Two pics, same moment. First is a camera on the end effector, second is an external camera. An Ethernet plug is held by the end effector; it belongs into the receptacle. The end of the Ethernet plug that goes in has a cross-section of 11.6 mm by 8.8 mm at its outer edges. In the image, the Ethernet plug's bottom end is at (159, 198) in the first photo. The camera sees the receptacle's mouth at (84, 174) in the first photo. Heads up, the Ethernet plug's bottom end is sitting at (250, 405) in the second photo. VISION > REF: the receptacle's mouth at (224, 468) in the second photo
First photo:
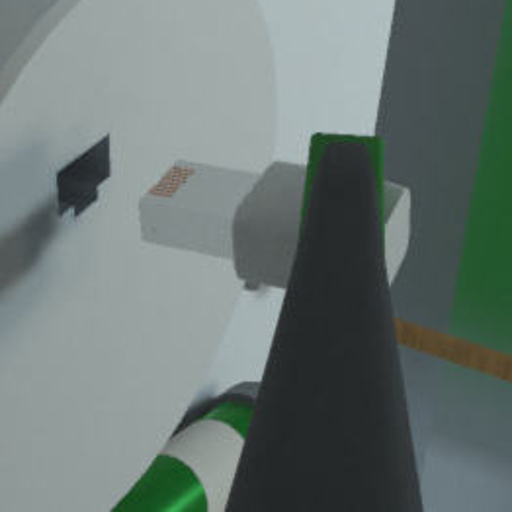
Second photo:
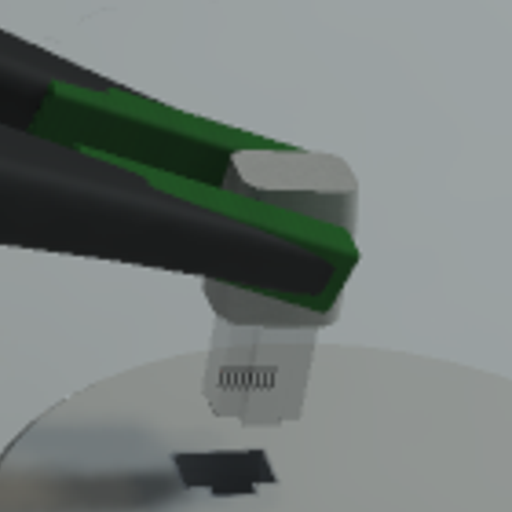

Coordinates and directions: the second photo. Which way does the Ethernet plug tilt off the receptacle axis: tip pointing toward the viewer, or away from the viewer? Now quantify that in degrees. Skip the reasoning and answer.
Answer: Toward, 5°

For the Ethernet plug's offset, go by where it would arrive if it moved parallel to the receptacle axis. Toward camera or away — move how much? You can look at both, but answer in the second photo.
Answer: 1.1 mm away from the camera.

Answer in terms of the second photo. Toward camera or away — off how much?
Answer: 1.1 mm toward the camera.

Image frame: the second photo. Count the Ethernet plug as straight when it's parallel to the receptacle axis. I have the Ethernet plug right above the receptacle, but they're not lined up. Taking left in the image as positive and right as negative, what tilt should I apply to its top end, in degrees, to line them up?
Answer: 3°

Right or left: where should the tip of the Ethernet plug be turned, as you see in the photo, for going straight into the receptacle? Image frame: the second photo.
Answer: right
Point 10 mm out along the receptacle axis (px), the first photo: (143, 192)
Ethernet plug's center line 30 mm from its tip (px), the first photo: (360, 237)
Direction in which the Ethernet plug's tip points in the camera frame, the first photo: [-0.94, -0.11, 0.32]
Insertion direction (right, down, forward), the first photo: [-0.91, -0.19, 0.37]
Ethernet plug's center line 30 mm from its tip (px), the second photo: (289, 203)
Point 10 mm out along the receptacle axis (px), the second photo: (231, 406)
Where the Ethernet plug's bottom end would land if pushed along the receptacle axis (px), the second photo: (242, 475)
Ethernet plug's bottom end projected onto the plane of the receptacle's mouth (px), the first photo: (93, 178)
